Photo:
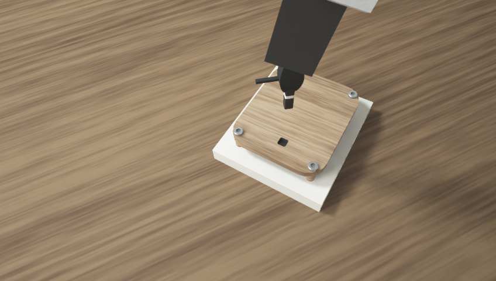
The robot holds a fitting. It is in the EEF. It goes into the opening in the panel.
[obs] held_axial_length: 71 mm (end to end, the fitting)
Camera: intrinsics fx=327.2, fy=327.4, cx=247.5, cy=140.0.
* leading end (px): (287, 105)
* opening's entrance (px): (282, 142)
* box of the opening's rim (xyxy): [277, 137, 288, 146]
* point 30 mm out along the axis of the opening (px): (285, 106)
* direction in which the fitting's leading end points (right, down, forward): [0.05, 0.55, 0.83]
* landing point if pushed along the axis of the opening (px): (285, 140)
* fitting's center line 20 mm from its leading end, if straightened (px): (290, 75)
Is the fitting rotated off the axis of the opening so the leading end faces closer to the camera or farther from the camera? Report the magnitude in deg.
0°
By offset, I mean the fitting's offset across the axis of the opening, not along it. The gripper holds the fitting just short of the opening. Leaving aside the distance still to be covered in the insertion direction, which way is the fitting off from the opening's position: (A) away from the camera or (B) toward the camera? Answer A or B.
A
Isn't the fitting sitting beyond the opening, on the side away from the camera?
Yes
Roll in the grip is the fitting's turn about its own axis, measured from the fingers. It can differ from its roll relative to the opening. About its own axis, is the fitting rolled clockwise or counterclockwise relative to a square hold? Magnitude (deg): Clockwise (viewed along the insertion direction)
Can't tell exactly from this view: somewhere between 16° counterclockwise and 53° counterclockwise. I'd look again from closer, or from another side.
